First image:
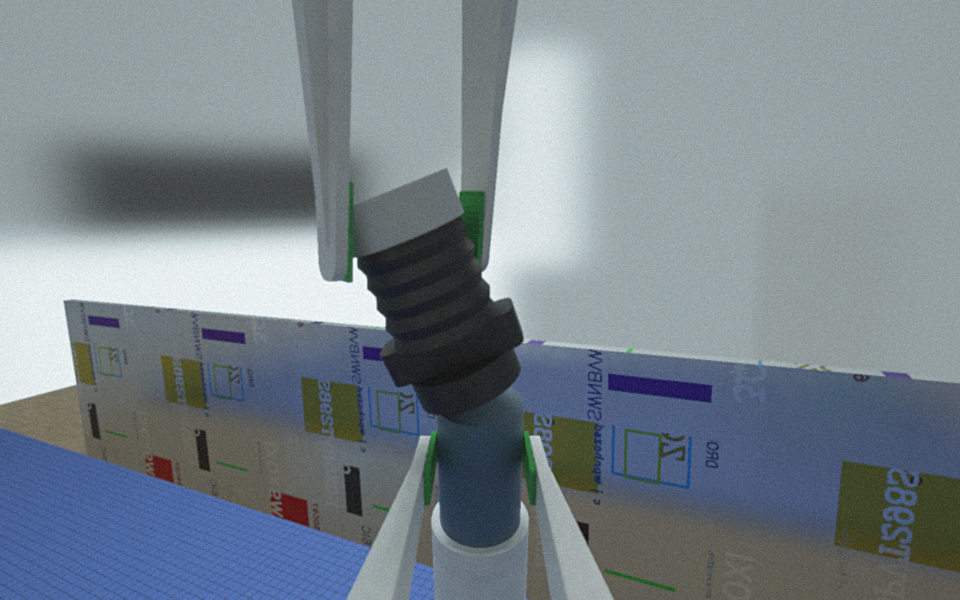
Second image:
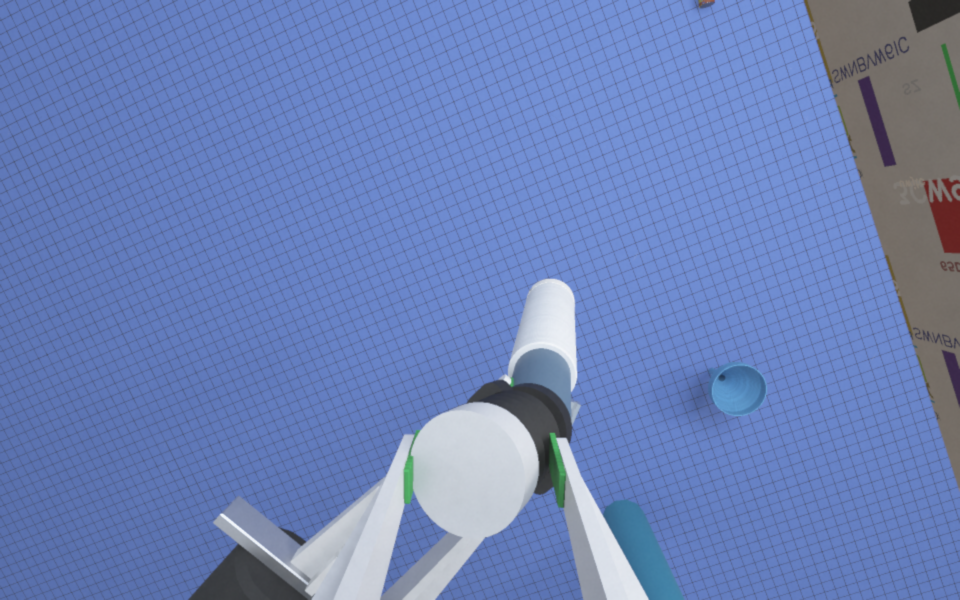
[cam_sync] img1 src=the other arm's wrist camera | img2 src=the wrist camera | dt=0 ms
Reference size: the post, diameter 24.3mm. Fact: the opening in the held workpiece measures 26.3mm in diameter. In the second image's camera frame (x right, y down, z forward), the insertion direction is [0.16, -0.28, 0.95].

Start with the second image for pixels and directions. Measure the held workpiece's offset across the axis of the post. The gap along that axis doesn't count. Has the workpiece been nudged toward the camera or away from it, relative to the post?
Toward it

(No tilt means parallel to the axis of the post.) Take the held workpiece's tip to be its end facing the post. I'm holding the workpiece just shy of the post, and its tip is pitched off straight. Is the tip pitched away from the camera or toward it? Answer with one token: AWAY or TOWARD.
AWAY

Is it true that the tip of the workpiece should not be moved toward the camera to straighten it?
No

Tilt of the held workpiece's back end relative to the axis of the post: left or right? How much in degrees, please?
15° left

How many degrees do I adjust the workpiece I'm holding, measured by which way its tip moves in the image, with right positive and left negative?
-15°
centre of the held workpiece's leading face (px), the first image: [471, 384]
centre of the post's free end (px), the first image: [479, 401]
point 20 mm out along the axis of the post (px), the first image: [479, 335]
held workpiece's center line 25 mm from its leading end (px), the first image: [436, 302]
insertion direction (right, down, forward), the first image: [0.00, 0.94, 0.34]
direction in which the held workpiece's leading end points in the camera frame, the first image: [0.36, 0.90, 0.26]
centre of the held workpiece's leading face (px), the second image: [530, 425]
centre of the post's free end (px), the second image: [536, 421]
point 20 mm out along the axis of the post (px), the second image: [532, 453]
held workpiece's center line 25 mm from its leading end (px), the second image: [506, 443]
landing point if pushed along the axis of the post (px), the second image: [531, 417]
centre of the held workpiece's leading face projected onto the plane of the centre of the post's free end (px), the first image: [471, 401]

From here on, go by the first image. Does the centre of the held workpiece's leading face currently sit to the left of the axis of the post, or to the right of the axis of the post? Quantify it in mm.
2.4 mm left

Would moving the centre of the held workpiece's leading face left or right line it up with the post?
right
